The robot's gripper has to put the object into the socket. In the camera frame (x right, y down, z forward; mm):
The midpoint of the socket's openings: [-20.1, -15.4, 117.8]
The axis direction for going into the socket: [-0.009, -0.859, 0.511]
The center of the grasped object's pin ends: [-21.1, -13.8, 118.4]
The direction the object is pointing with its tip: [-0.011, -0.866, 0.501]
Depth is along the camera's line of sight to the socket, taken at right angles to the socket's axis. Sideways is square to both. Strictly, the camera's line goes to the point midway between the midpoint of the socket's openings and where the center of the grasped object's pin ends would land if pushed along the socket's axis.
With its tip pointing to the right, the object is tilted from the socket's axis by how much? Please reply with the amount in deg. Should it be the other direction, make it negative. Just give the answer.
0
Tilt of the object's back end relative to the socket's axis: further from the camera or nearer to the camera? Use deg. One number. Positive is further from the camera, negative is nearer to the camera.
1
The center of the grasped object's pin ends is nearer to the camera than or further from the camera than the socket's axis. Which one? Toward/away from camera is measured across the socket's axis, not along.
further
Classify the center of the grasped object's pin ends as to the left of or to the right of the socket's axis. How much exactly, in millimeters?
0.8 mm left
